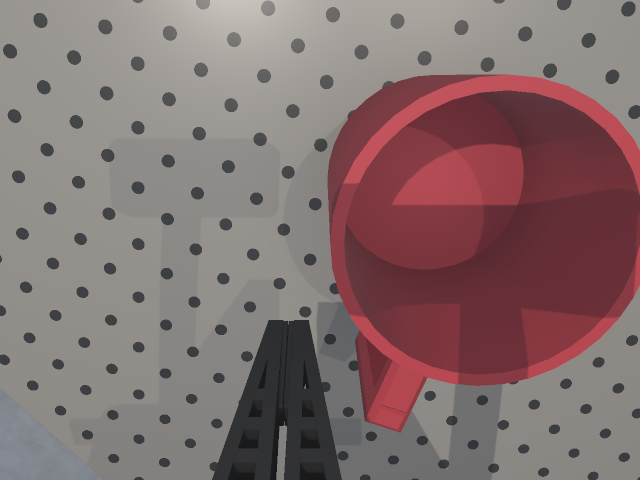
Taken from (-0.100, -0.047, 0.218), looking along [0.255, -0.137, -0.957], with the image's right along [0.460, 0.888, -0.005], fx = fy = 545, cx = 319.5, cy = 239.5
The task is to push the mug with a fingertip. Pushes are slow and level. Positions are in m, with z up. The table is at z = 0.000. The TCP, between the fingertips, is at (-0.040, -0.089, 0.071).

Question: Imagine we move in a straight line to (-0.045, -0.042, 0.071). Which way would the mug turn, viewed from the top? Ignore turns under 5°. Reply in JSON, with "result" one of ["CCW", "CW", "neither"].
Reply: {"result": "CW"}

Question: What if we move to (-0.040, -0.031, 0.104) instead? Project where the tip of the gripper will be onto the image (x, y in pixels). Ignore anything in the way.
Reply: (508, 287)

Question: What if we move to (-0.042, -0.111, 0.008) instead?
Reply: (247, 280)

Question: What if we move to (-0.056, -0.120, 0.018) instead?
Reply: (206, 270)

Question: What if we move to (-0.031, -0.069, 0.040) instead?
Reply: (356, 286)

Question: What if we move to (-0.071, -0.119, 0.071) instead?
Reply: (145, 285)
